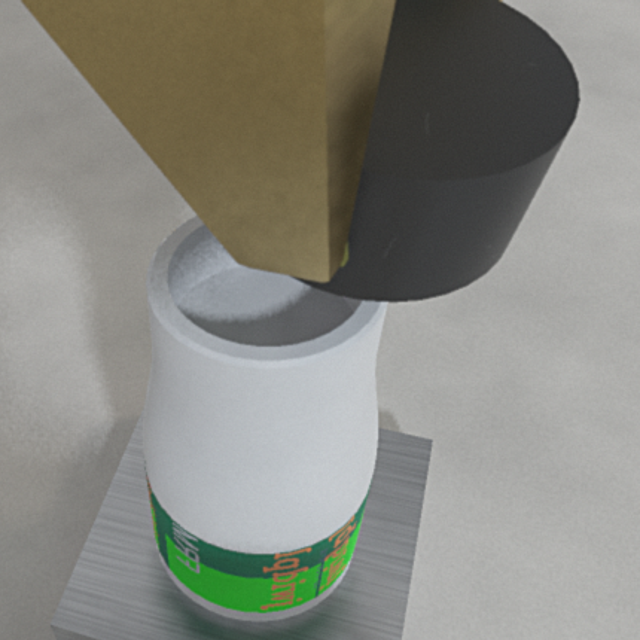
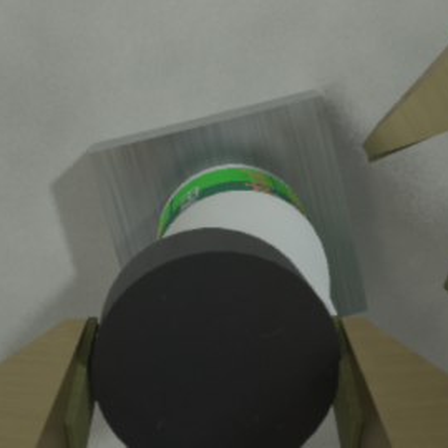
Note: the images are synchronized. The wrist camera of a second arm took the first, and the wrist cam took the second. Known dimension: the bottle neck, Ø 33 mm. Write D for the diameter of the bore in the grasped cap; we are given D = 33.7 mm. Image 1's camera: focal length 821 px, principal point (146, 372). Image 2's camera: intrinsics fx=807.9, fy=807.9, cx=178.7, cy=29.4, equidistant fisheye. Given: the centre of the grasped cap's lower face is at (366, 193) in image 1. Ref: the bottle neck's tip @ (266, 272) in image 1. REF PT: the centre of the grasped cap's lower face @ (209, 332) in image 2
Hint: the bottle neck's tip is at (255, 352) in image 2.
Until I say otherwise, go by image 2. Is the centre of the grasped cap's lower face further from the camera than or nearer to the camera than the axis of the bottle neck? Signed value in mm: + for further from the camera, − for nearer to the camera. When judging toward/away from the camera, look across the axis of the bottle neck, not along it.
-10.4
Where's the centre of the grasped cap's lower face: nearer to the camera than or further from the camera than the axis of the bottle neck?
nearer
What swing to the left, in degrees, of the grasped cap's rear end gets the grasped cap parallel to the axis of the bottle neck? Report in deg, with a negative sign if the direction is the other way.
3
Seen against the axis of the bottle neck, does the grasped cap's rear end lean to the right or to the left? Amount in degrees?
right, 3 degrees
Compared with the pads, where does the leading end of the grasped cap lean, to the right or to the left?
left
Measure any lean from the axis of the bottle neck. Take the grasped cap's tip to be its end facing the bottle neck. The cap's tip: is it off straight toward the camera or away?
Away, by 6°.
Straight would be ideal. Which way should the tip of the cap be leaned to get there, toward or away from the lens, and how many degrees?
Toward the lens, 6°
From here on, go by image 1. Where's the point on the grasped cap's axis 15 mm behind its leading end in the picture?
(396, 93)
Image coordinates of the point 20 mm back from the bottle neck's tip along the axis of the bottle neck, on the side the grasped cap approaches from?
(272, 148)
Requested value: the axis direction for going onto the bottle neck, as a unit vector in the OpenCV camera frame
[0.07, 0.64, 0.76]
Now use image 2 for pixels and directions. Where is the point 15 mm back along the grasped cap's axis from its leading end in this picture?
(216, 362)
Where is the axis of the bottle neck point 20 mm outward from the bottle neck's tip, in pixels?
(265, 405)
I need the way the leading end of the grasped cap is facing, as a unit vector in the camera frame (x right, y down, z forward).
[-0.03, 0.06, 1.00]
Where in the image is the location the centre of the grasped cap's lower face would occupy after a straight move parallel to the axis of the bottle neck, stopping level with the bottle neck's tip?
(207, 307)
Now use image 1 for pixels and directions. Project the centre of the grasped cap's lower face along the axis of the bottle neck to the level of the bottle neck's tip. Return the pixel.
(356, 256)
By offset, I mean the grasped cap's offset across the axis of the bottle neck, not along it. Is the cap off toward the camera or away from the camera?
away from the camera
